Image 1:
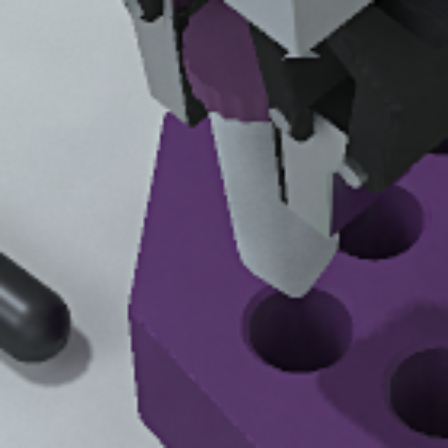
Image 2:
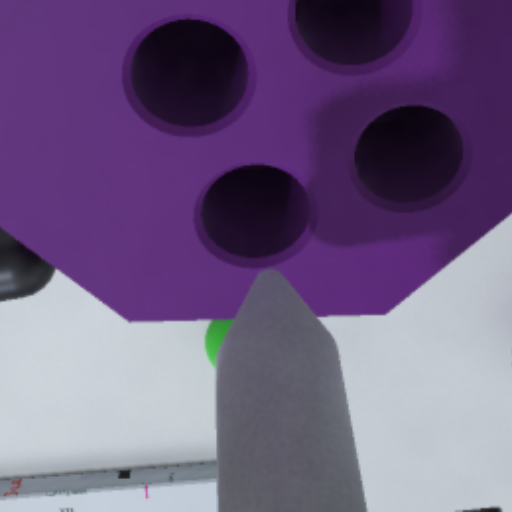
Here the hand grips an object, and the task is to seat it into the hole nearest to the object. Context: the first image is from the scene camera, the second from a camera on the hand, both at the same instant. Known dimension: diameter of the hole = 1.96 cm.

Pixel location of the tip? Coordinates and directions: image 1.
(296, 287)

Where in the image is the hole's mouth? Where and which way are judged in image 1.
(300, 325)

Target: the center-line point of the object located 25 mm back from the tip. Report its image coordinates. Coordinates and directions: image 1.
(282, 212)

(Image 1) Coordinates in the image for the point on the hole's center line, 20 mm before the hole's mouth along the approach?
(299, 259)

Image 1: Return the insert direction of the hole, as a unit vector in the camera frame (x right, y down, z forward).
[0.04, 0.70, 0.71]

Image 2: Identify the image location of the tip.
(269, 279)

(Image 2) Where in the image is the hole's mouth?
(256, 216)

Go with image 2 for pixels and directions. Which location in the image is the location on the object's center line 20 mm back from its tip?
(279, 382)

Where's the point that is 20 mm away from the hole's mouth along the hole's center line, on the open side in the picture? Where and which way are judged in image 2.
(260, 288)

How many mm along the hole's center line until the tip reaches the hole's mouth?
15.3 mm

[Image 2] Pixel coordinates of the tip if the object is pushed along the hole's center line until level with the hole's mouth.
(265, 226)

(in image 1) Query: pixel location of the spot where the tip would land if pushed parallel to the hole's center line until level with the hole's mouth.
(297, 336)

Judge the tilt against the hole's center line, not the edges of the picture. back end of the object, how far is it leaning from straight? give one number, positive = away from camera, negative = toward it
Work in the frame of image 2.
+7°

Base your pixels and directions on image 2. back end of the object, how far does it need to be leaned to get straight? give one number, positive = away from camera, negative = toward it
-7°

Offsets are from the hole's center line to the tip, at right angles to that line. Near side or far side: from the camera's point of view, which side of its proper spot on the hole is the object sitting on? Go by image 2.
Far side

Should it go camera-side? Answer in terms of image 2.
Yes.

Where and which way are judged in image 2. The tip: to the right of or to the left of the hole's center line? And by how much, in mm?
1.6 mm right

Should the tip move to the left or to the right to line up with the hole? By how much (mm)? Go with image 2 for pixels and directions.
1.6 mm left
